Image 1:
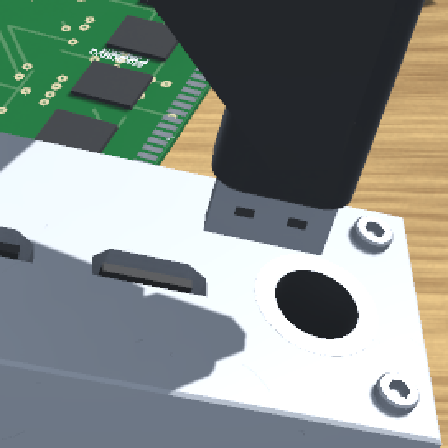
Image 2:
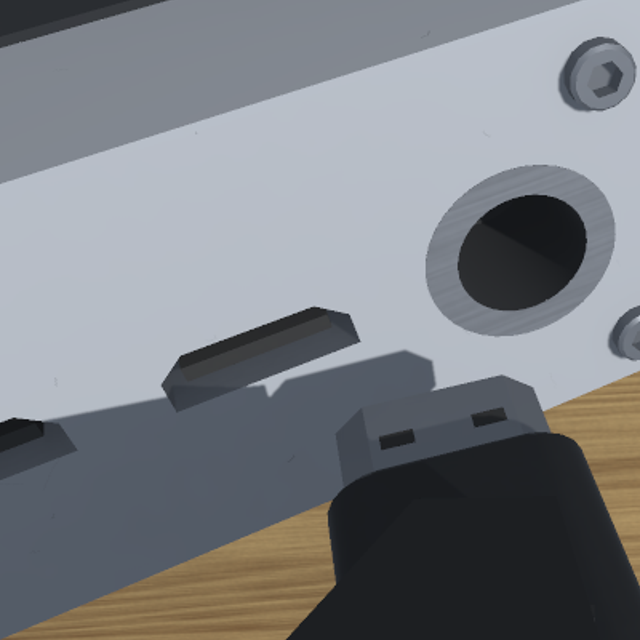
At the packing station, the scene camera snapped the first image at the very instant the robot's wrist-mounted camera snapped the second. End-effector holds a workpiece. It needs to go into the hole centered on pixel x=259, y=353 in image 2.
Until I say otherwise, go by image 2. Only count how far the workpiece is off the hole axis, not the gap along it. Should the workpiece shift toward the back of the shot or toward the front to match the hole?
Toward the front

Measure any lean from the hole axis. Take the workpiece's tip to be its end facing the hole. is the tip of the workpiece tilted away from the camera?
yes

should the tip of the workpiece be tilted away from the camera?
no

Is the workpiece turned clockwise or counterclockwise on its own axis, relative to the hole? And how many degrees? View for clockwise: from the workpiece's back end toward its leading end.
clockwise, 7°

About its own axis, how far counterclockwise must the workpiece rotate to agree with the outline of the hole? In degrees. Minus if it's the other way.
7

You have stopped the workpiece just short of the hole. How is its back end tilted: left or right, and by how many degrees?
Left, 6°
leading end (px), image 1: (263, 231)
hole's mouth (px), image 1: (149, 270)
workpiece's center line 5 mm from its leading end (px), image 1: (273, 200)
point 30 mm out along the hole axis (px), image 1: (229, 90)
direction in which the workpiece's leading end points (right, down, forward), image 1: [-0.20, 0.76, 0.62]
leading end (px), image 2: (436, 412)
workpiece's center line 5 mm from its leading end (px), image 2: (449, 459)
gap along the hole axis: 0.0117 m
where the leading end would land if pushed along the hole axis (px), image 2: (395, 319)
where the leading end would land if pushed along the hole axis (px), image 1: (230, 296)

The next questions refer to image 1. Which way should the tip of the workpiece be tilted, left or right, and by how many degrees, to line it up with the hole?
Left, 6 degrees

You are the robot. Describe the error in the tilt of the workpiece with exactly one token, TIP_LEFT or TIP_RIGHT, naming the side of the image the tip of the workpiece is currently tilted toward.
TIP_RIGHT
